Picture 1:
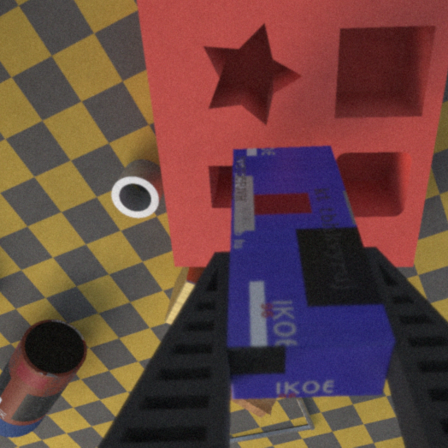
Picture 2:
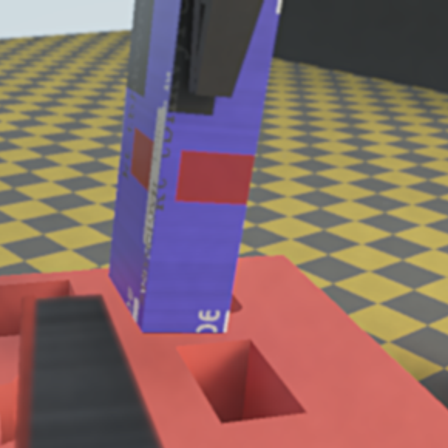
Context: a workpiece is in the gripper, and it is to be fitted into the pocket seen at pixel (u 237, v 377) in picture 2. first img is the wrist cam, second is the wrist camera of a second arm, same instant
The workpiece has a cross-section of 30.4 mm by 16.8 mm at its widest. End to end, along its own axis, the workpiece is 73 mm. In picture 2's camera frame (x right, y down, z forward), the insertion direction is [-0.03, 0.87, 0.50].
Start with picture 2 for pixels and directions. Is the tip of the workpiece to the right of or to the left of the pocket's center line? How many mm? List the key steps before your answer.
Tip at [162, 304], pocket at [237, 377]
Gap along the axis ≈ 13.3 mm
Pushed straight in, it lands at [160, 360]
Its miss has a component of 77.1 px to the left
Scale that way ≈ 4.74 px/mm
Offset = 77.1 / 4.74 = 16.3 mm
Answer: 16.3 mm left
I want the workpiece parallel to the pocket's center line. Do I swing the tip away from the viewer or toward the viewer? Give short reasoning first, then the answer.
Tip at [162, 304]
30 mm back along its center line: [181, 157]
If it were straight, that would be at [167, 159]
The difference has a component of 3.6 px away from the viewer
At about 1.44 px/mm, that's 3.6 / 1.44 = 2.5 mm
Its rear end leans asin(2.5 / 30) = 5° that way, so its tip points toward the viewer
Answer: Away
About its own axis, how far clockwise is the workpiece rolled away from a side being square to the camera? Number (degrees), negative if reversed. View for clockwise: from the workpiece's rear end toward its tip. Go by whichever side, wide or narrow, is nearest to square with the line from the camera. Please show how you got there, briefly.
Across its tip, its midline runs from [125, 304] to [199, 304]
Square to the camera, that would run from [124, 299] to [200, 309]
So it's rolled about 18° anticlockwise
Answer: -18
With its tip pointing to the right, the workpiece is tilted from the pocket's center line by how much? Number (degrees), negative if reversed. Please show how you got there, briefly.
Tip at [162, 304]
30 mm back along its center line: [181, 157]
If it were straight, that would be at [167, 159]
The difference has a component of 13.0 px to the right
At about 5.3 px/mm, that's 13.0 / 5.3 = 2.5 mm
Its rear end leans asin(2.5 / 30) = 5° that way, so its tip points to the left
Answer: -5
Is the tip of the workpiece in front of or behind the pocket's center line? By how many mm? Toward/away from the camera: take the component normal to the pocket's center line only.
5.1 mm behind
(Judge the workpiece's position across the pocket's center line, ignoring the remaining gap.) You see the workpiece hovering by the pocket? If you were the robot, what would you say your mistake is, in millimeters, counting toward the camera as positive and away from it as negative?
-5.1 mm
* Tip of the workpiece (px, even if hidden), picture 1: [281, 169]
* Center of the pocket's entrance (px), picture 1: [252, 187]
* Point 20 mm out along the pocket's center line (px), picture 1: [250, 216]
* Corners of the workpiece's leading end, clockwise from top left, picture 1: [234, 149], [328, 146], [325, 187], [237, 191]
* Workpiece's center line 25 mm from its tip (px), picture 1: [288, 217]
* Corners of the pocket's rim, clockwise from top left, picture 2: [175, 346], [250, 339], [307, 412], [221, 423]
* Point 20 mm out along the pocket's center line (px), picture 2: [245, 289]
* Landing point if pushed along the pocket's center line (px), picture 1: [280, 152]
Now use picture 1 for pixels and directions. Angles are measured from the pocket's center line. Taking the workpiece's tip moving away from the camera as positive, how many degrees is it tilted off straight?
-6°
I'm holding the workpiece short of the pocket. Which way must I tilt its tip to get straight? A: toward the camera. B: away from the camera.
B
